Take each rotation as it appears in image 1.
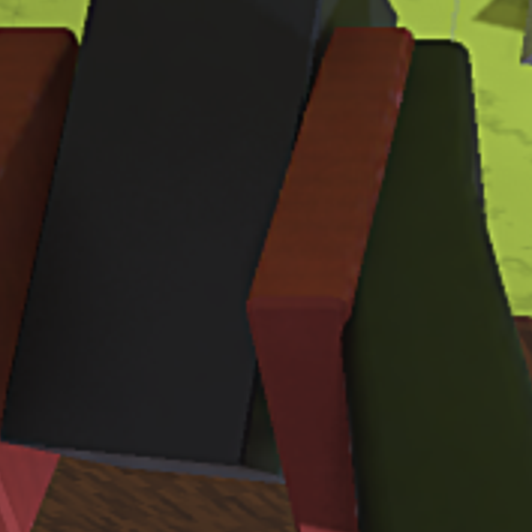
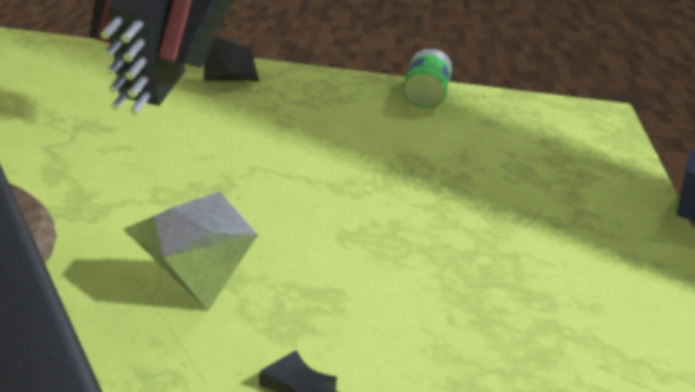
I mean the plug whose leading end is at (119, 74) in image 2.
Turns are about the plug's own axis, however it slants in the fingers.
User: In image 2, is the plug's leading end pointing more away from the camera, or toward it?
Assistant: Toward
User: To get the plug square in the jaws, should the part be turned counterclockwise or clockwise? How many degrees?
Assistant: Counterclockwise, 6°
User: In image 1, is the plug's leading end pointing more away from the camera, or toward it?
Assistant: Away
